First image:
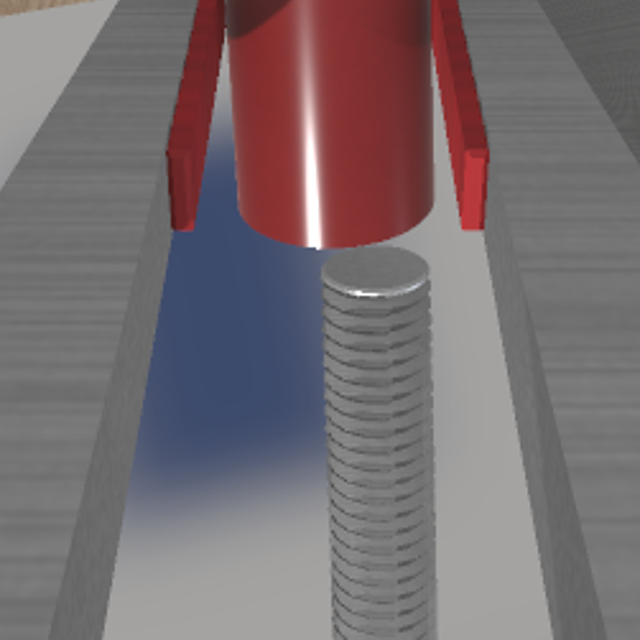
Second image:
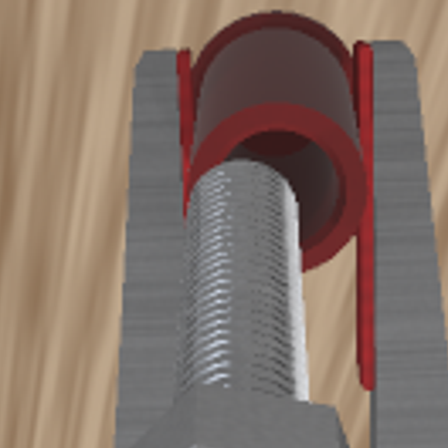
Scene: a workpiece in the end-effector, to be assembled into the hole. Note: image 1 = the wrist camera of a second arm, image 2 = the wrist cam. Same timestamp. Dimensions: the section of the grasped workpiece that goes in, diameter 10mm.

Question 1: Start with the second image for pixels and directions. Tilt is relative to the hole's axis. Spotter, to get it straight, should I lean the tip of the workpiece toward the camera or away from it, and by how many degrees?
Away from the camera, 7°
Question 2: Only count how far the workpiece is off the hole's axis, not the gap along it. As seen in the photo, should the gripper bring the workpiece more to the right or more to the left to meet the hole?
It should bring it more to the right.
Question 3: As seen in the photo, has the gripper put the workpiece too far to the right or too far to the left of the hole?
It has put it too far to the left.
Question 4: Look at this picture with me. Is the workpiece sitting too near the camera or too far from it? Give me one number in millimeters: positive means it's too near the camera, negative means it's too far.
+1 mm
